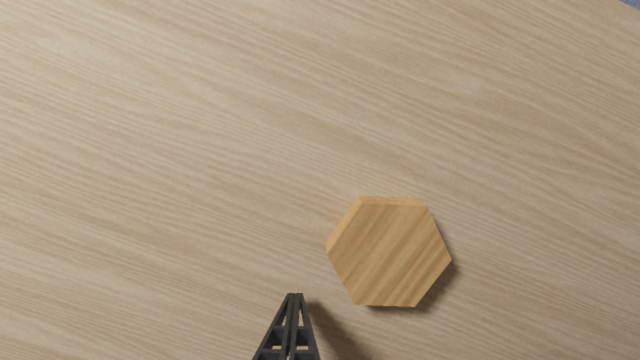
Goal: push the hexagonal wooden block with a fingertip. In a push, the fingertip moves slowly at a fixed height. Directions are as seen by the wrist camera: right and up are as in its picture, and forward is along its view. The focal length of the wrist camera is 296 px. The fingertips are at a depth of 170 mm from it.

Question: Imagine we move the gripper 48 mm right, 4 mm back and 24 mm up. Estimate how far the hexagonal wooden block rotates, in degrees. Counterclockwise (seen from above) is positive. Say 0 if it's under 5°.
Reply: 0

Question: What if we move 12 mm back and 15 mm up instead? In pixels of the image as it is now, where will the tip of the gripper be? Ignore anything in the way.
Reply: [293, 278]

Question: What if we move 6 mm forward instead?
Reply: [296, 293]

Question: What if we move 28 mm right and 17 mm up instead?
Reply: [344, 268]
